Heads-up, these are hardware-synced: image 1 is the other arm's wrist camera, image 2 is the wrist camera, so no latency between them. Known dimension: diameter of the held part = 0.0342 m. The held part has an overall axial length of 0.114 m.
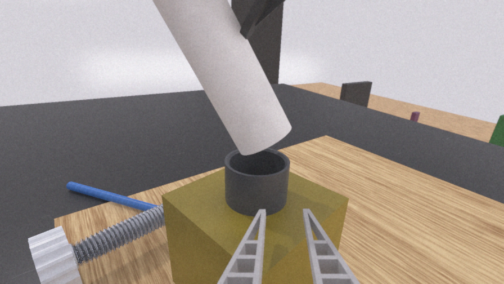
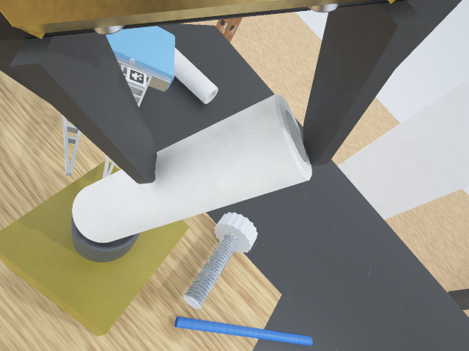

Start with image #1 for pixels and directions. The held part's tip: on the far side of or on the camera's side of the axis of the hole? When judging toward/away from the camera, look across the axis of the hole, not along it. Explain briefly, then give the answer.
Image #1: tip at (265,139), hole at (257,160)
Image #2: tip at (103,212), hole at (110,218)
Let g be the gap along the axis, d the offset away from image #1's camera, and s the offset to the right in image #1
s ≈ 4.4 mm
In image #1 it looks 12.5 mm out along the axis: 0.89 g + 0.45 d - 0.01 s = 12.5
In image #2 it looks 3.0 mm out along the axis: 0.37 g - 0.92 d - 0.15 s = 3.0
Solving: g = 13.4 mm, d = 1.4 mm
Answer: far side

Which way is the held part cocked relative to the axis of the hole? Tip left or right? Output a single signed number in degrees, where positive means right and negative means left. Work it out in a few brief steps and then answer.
Tip at (265,139)
50 mm back along its center line: (224,62)
If it were straight, that would be at (270,51)
The difference has a component of 46.3 px left
At about 1.85 px/mm, that's 46.3 / 1.85 = 25.0 mm
Its top leans asin(25.0 / 50) = 30° that way, so its tip points right
Answer: +30

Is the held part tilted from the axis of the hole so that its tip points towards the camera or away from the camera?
towards

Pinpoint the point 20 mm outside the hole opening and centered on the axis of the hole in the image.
(258,129)

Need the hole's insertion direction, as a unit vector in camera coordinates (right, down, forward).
[-0.03, 0.92, 0.39]

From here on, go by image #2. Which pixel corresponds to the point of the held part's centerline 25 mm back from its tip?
(133,200)

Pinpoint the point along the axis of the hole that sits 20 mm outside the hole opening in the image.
(113,205)

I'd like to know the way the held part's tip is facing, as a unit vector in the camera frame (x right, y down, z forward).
[-0.85, 0.31, 0.42]

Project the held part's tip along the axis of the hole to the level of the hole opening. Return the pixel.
(102,220)

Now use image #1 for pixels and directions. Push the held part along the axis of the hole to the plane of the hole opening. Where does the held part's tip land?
(264,159)

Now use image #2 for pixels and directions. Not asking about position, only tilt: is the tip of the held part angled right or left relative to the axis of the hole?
left

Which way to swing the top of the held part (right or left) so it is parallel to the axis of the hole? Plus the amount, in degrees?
30 degrees left
